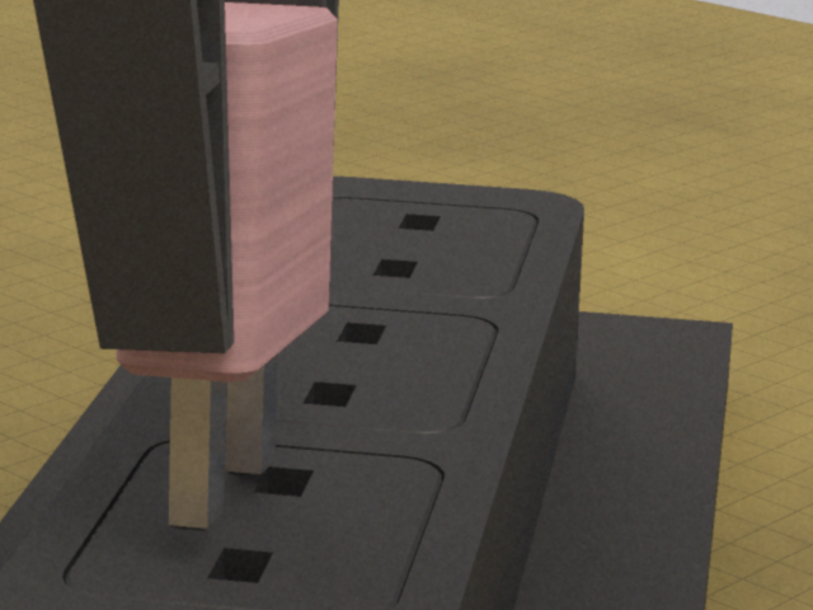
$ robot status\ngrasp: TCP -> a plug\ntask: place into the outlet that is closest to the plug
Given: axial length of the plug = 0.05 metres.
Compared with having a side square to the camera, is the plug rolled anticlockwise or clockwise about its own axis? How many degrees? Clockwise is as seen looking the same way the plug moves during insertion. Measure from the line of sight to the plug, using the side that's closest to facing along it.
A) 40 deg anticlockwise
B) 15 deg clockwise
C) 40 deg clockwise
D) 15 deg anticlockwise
B
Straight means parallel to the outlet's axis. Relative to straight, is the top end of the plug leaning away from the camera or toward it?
It leans 8 degrees away from the camera.
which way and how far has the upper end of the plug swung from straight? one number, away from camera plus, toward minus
+8°
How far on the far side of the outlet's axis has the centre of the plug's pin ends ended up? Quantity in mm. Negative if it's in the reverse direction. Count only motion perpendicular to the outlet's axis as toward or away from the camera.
2.1
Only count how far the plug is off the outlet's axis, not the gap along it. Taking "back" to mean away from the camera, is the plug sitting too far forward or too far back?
too far back
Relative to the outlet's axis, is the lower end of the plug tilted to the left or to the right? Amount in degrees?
1 deg left
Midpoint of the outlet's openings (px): (263, 521)
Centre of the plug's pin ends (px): (224, 495)
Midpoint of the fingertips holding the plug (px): (224, 277)
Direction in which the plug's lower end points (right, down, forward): [-0.04, 0.98, 0.21]
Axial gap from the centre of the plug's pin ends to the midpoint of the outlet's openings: 2.1 mm
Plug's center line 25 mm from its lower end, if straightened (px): (224, 269)
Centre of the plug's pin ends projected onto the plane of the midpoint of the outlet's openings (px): (224, 513)
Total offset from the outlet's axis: 4.6 mm
